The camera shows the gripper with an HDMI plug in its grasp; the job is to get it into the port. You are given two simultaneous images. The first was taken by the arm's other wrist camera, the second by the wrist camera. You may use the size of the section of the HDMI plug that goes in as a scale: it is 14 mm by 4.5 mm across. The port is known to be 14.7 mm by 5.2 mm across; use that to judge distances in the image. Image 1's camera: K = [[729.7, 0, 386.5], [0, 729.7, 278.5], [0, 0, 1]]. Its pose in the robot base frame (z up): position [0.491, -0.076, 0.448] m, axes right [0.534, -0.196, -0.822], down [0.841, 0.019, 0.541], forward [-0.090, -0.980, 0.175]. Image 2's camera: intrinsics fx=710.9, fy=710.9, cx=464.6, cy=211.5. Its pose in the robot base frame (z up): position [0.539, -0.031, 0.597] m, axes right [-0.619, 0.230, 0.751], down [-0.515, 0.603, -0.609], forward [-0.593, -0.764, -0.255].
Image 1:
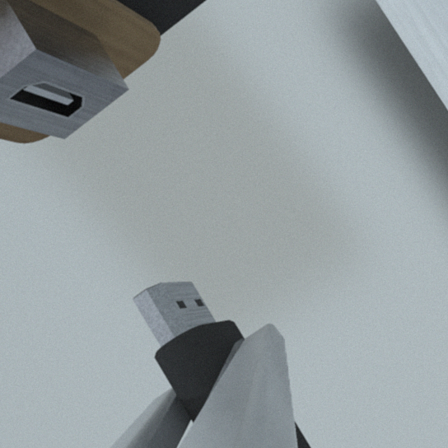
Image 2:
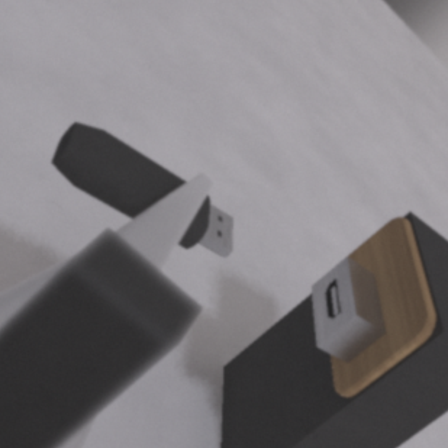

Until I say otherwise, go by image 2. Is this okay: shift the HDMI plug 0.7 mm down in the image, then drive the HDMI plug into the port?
Not yet. That move goes the wrong way. Shift the HDMI plug 0.7 mm up in the image. Then guide it straight in.
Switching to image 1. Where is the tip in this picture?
(166, 288)
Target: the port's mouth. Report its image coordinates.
(52, 99)
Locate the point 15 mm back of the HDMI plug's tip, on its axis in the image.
(214, 368)
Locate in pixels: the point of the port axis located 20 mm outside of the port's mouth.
(112, 199)
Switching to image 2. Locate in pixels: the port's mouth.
(332, 299)
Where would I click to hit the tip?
(227, 239)
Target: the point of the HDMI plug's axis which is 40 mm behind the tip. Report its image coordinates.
(84, 154)
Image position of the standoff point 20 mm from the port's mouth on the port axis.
(280, 267)
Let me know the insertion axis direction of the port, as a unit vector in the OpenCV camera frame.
[0.62, 0.52, 0.59]
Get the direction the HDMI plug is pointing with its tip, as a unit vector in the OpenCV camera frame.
[0.62, 0.51, 0.60]
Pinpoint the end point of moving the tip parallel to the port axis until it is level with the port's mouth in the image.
(331, 302)
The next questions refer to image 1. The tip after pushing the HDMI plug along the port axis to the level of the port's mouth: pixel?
(50, 96)
